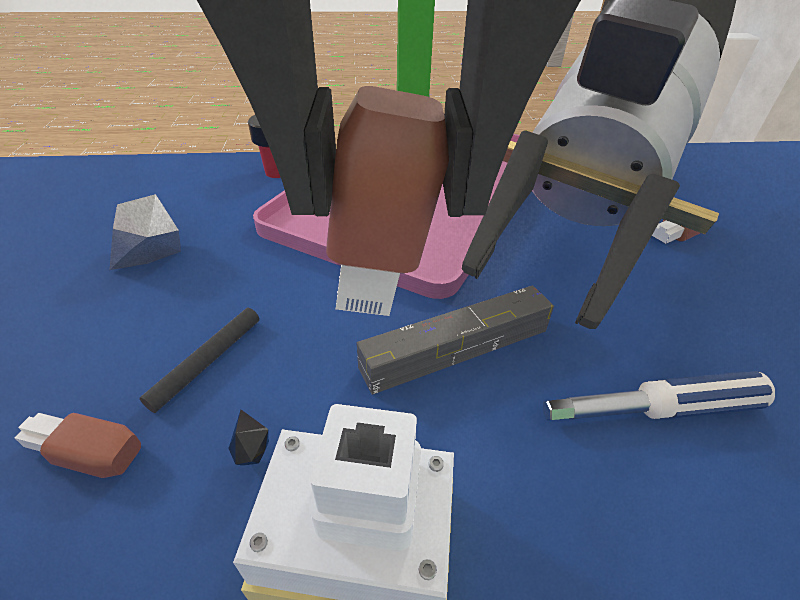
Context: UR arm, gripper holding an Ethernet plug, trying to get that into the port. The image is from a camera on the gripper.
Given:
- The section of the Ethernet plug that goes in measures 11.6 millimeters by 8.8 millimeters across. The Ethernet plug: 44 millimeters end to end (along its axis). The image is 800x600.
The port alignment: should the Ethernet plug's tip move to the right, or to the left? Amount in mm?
1.1 mm left
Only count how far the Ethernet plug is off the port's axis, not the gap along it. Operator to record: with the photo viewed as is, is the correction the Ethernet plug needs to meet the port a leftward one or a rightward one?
Leftward
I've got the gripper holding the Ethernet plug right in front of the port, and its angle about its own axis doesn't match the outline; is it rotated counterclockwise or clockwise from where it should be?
It's rotated 9° counterclockwise from where it should be.
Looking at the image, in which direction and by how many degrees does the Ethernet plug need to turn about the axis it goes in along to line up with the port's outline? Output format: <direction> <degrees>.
clockwise 9
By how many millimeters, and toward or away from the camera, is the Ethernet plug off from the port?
12.4 mm away from the camera.
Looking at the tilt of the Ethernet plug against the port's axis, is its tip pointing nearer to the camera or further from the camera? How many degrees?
2° further
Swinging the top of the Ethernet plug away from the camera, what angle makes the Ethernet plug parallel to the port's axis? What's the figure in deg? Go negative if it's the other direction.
2
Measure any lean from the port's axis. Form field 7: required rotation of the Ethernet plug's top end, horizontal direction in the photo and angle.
Left, 10°
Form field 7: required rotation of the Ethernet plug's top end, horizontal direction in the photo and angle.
Left, 10°
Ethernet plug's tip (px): (363,302)
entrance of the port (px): (366,447)
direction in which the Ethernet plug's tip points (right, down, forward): [-0.18, 0.71, 0.68]
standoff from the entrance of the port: 39.3 mm
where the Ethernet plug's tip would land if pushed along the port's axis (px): (368,406)
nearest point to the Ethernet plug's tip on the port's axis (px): (360,345)
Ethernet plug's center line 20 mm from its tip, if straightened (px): (359,225)
